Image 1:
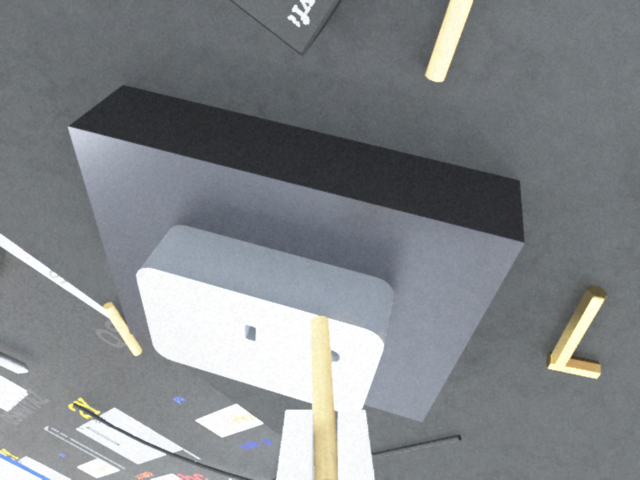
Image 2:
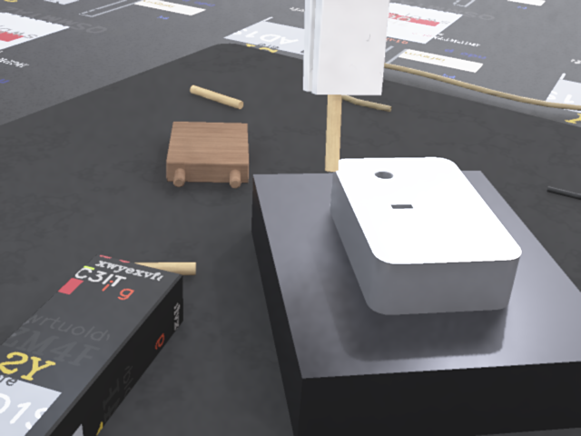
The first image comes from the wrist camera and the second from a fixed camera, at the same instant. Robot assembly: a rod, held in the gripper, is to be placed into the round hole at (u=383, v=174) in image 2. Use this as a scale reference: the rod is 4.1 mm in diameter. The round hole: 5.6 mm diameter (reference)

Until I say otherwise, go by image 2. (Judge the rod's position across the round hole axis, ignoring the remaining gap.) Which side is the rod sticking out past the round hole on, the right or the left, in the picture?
left

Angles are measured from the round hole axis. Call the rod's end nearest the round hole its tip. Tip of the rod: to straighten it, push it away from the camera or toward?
Away

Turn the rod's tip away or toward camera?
away

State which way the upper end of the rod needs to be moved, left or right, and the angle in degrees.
Right, 4 degrees

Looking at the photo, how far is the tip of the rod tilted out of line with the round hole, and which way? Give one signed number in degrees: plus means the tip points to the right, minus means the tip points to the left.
4°

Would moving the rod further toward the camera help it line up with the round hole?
No
